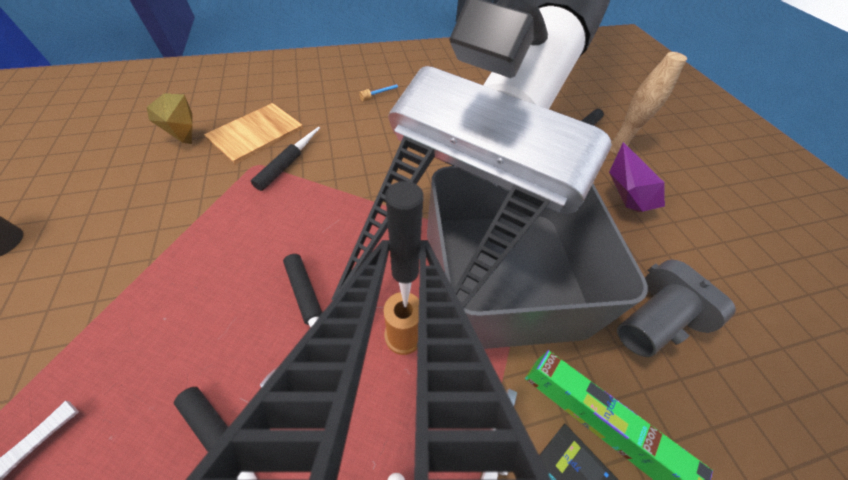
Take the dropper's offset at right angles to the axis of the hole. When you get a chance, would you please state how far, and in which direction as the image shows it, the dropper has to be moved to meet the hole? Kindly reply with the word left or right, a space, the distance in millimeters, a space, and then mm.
left 2 mm
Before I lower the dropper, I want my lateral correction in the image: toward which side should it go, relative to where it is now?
The left.
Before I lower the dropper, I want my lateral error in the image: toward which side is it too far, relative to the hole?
The right.
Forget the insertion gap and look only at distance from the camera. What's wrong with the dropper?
Too far from the camera.
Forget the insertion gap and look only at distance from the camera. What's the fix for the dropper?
Move it toward the camera.
